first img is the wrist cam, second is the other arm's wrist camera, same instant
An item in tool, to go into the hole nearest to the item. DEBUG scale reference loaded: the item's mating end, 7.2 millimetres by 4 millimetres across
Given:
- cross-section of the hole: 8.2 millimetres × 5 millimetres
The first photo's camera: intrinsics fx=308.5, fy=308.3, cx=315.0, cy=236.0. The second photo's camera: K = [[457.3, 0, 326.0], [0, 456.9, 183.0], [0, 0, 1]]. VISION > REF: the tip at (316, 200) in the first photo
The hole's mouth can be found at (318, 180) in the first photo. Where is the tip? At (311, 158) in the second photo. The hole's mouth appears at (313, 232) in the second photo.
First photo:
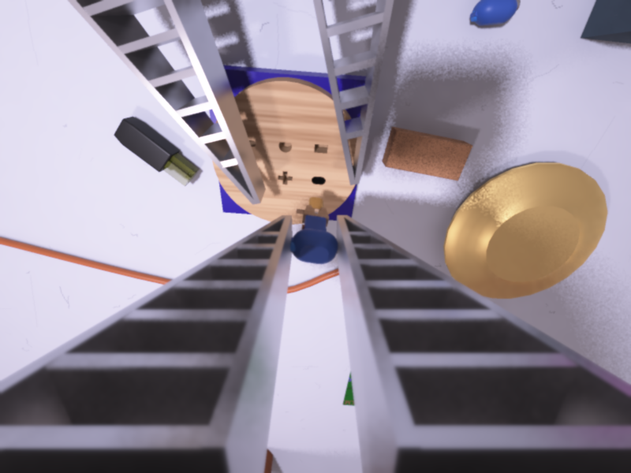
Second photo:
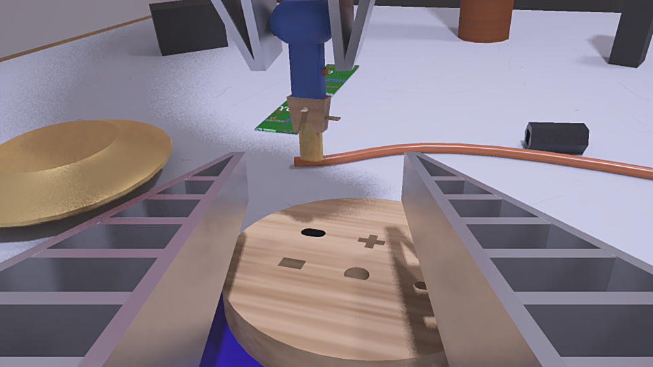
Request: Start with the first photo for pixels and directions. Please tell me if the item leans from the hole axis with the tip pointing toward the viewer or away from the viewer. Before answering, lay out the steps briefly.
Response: Tip at (316, 200)
30 mm back along its center line: (314, 234)
If it were straight, that would be at (313, 236)
The difference has a component of 2.0 px toward the viewer
At about 1.91 px/mm, that's 2.0 / 1.91 = 1.0 mm
Its back end leans asin(1.0 / 30) = 2° that way, so its tip points away from the viewer
So: Away

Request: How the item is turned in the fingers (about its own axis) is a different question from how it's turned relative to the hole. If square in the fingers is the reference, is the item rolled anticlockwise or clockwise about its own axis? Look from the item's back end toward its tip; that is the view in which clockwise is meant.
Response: Clockwise

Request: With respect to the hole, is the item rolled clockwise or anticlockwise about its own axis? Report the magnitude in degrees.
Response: Clockwise, 6 deg

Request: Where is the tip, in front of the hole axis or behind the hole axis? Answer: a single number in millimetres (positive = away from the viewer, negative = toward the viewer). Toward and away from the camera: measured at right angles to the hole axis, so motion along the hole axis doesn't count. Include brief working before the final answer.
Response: The first photo: tip at (316, 200), hole at (318, 180)
The second photo: tip at (311, 158), hole at (313, 232)
Let g be the gap along the axis, d the offset away from the first photo's camera, and s the offset to the right in the first photo
s ≈ -0.6 mm
In the first photo it looks 10.0 mm out along the axis: 0.44 g + 0.9 d = 10.0
In the second photo it looks 21.9 mm out along the axis: 0.87 g + 0.46 d + 0.16 s = 21.9
Solving: g = 26.2 mm, d = -1.7 mm
So: -1.7
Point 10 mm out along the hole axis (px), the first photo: (318, 188)
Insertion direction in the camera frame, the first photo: [0.03, -0.60, 0.80]
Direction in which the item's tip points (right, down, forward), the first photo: [0.02, -0.57, 0.82]
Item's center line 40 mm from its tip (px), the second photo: (304, 15)
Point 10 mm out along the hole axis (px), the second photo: (312, 204)
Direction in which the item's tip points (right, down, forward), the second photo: [0.03, 0.91, 0.42]
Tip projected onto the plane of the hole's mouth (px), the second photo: (313, 235)
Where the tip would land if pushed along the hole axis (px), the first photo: (317, 177)

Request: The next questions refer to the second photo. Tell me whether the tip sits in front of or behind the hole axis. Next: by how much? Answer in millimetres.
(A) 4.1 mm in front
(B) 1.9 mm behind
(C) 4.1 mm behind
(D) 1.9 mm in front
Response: D

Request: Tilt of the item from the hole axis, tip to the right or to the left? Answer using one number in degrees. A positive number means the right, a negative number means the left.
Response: 1
